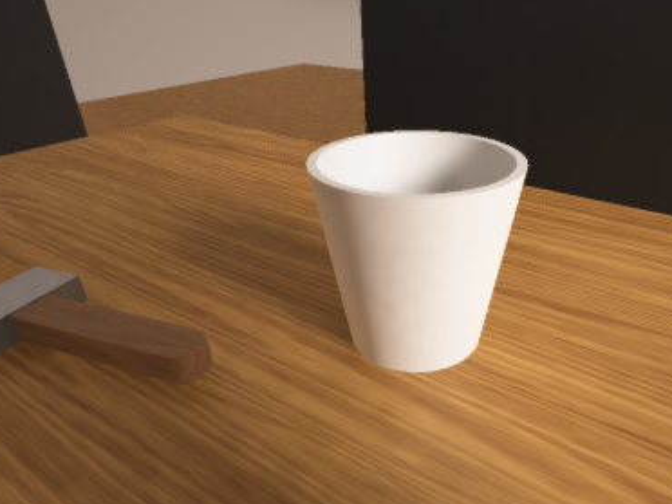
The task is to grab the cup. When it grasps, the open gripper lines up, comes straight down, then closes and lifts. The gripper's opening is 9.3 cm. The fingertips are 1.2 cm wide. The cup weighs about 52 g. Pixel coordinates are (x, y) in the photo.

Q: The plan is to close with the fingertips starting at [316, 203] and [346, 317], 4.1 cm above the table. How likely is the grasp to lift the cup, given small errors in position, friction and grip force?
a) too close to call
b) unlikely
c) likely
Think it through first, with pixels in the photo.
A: Way in: clear.
The fingers overlap it by 3.2 cm from their tips.
They meet a corner or a slope.
That's too steep for friction to hold.
Answer: b
